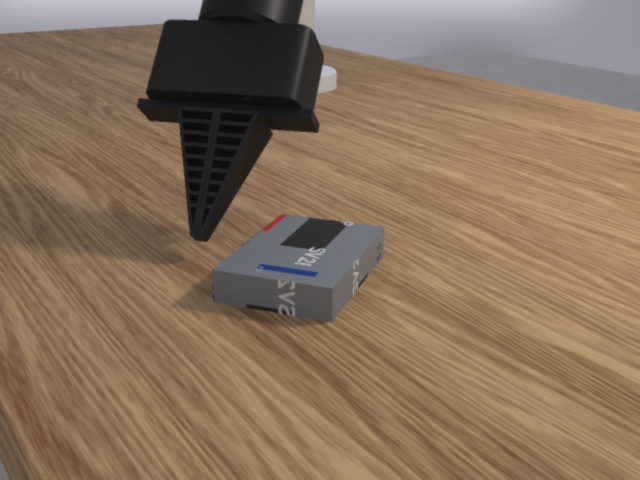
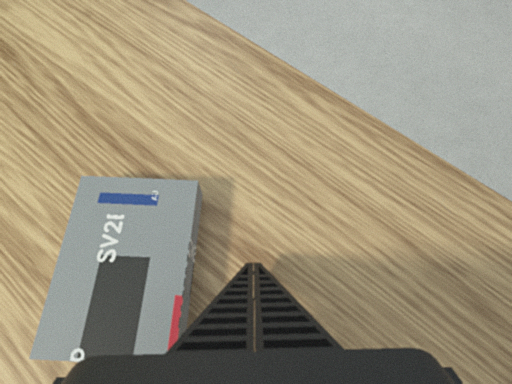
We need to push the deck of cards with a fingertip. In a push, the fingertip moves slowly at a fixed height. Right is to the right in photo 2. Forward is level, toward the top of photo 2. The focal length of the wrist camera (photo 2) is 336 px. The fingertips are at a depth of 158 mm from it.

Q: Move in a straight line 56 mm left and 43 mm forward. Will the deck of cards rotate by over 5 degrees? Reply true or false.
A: true
